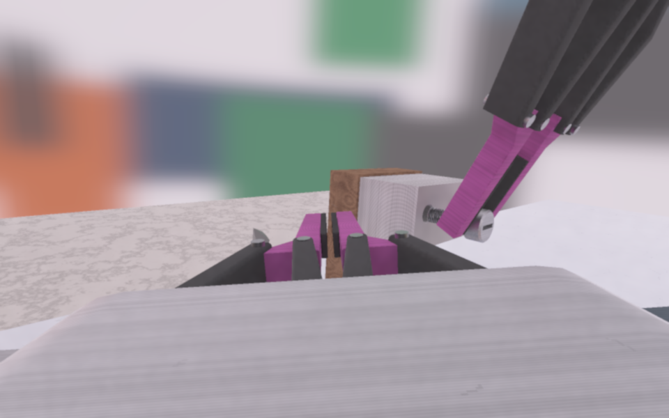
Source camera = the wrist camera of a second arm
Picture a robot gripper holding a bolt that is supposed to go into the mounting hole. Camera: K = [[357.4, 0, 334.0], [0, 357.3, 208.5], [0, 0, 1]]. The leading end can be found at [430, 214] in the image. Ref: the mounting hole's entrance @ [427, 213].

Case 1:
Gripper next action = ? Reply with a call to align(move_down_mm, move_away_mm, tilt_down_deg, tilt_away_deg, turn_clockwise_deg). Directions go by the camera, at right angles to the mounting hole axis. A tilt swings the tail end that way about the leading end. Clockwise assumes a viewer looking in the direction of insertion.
align(0.0, 0.0, 0, 0, 0)
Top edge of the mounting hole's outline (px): [429, 205]
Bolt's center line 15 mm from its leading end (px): [458, 220]
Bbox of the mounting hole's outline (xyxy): [423, 205, 432, 222]
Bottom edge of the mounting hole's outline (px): [425, 222]
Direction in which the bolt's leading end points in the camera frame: [-0.69, -0.18, 0.70]
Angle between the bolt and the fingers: 64.1°
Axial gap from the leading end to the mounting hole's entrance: 1.7 mm
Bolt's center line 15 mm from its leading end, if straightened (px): [458, 220]
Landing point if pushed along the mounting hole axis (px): [427, 213]
